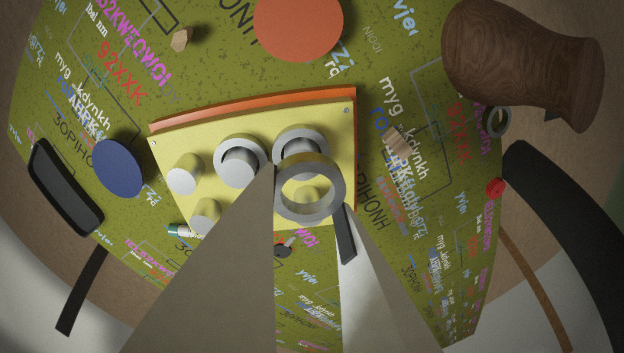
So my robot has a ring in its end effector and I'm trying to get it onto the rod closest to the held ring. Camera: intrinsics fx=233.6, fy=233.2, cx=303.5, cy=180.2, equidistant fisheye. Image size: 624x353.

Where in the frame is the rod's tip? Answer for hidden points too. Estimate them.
(301, 165)

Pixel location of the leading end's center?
(306, 184)

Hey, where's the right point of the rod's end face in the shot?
(320, 164)

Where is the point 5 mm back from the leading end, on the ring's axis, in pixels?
(307, 189)

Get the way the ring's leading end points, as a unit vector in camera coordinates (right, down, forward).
[-0.08, -0.58, 0.81]

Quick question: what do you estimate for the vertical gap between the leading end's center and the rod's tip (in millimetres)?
23.1 mm

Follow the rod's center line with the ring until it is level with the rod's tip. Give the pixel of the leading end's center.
(304, 162)

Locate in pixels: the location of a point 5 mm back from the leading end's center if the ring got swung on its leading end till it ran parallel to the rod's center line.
(306, 189)

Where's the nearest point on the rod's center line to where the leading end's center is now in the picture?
(303, 187)

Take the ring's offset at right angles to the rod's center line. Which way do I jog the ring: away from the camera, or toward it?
away

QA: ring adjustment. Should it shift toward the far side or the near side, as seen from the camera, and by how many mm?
Far side, 2.2 mm

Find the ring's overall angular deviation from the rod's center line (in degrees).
3°

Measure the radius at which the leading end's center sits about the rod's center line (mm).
2.7 mm
